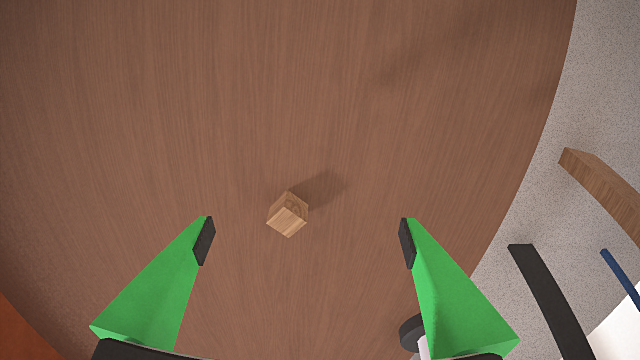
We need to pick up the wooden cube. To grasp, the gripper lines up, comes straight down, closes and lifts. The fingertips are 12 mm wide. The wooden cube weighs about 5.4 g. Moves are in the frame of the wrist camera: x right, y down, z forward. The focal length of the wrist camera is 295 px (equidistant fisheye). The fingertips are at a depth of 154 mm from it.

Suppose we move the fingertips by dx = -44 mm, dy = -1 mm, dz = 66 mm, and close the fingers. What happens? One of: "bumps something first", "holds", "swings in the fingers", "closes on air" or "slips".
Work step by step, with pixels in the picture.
Open fingertips: (192, 209) and (318, 211)
Their height above the table: 6 mm
Way in: clear.
The fingers overlap it by 15 mm from their tips.
Width at the pads: 28 mm
Once gripped, the pads press on it head-on.
Weight: about 5.4 g
Center of mass: (287, 213), 1 mm horizontally from the middle of where it's gripped
The pads can hold that.
Answer: holds

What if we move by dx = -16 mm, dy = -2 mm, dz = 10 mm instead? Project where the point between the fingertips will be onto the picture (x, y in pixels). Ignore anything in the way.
(277, 219)

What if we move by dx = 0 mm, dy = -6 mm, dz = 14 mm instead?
(306, 211)

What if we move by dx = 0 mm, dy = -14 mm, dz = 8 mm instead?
(305, 197)

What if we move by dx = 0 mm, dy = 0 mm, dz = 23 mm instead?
(306, 220)
